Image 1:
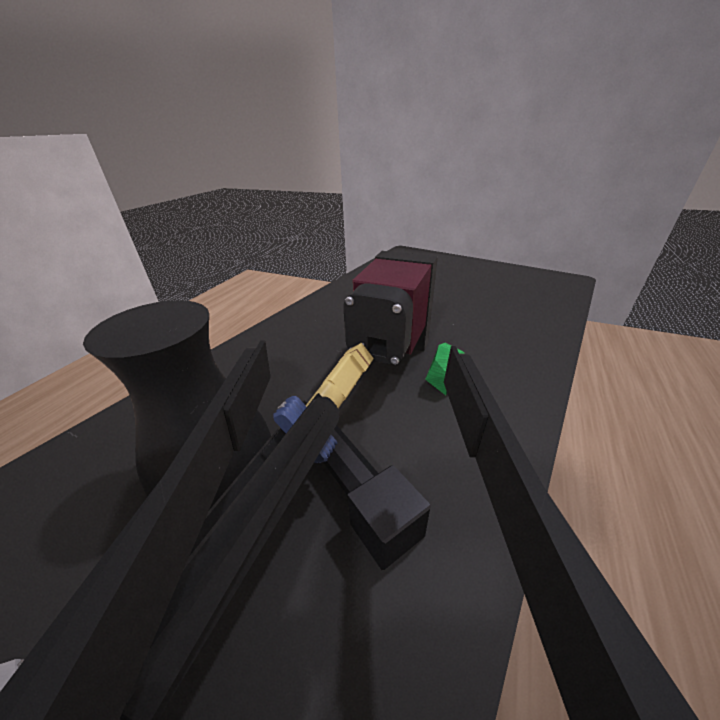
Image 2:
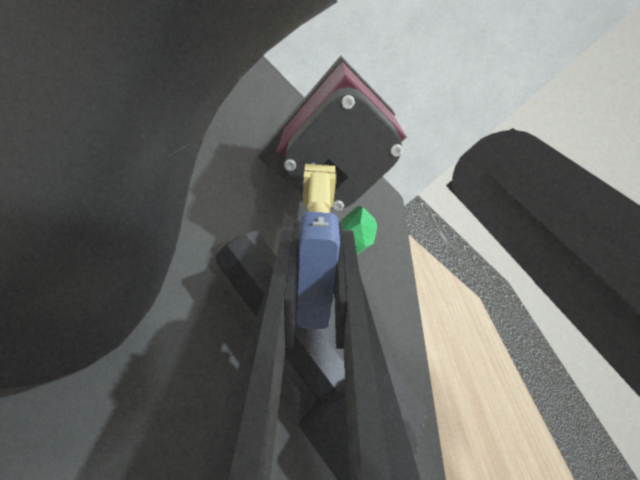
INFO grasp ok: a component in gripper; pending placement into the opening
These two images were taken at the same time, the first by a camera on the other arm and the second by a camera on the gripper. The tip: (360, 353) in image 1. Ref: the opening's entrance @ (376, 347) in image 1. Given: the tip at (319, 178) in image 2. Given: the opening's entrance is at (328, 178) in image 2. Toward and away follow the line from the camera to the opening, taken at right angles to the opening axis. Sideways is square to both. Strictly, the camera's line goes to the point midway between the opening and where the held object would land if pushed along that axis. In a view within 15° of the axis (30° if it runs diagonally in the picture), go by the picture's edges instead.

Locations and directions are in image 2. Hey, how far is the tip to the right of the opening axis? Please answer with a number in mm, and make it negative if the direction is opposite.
-4.5

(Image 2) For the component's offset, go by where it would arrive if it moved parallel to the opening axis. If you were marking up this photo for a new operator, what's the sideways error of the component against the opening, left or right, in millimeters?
Left, 4.5 mm

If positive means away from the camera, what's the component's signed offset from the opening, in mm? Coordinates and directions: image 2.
-4.9 mm
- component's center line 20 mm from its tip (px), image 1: (347, 371)
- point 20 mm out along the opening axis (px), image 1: (365, 363)
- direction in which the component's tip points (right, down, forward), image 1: [0.39, -0.55, 0.74]
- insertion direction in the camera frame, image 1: [0.39, -0.55, 0.74]
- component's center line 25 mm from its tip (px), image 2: (318, 203)
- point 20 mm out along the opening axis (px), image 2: (329, 196)
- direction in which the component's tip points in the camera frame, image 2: [0.01, -0.53, 0.85]
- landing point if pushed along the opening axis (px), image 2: (319, 168)
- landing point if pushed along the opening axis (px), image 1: (367, 344)
